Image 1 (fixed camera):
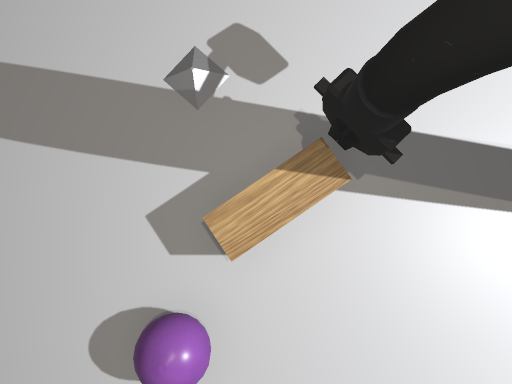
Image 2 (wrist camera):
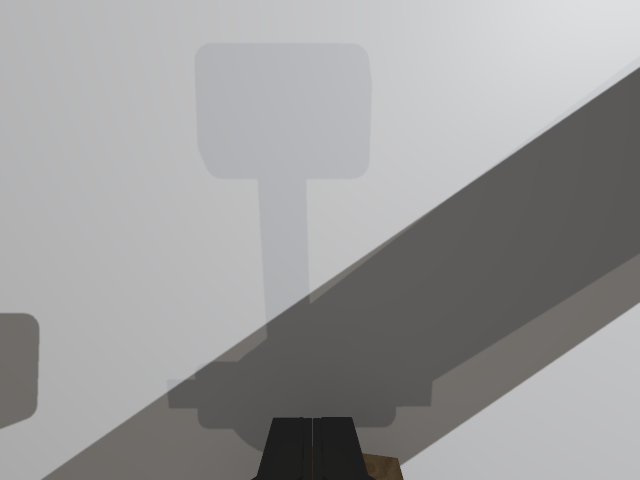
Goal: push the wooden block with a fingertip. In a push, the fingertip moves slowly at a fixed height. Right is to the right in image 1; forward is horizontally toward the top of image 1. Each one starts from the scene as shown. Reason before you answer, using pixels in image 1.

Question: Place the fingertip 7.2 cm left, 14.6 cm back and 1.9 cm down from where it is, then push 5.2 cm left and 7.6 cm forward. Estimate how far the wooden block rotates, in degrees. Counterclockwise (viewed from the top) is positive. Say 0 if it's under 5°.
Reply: Center of mass: (275, 200)
Path: (269, 282) to (218, 207)
Looking along the push, its line passes 5.1 cm left of the center of mass.
Pushing on the left turns it clockwise.
Answer: -50

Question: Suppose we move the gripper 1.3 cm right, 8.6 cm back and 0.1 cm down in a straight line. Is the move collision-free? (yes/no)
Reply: Path of the gripper's tip: (340, 138) to (355, 223)
Height above the table: 2.7 cm to 2.6 cm
After 3.4 cm, a finger hits the wooden block at (330, 150).
Answer: no

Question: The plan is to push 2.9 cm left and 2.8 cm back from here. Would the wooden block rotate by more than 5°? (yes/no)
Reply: Center of mass: (275, 200)
Path: (340, 138) to (311, 165)
The line of the push goes through the center of mass.
That leaves almost no lever to turn it.
Answer: no
